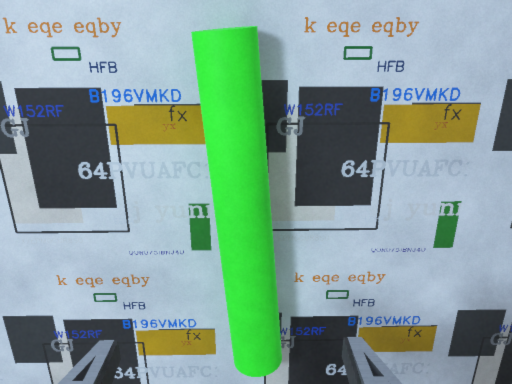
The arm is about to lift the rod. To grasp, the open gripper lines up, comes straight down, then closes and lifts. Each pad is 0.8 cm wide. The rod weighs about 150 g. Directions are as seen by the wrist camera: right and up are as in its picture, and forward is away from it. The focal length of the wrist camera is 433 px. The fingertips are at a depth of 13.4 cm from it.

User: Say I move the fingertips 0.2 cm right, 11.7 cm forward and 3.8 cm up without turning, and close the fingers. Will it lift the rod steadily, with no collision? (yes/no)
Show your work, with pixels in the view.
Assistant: Open fingertips: (187, 210) and (306, 209)
Their height above the table: 1.3 cm
Way in: clear.
The fingers overlap it by 2.0 cm from their tips.
Width at the pads: 3.2 cm
Once gripped, the pads press on it head-on.
Weight: about 150 g
Center of mass: (243, 219), 0.5 cm horizontally from the middle of where it's gripped
The pads can hold that.
Answer: yes
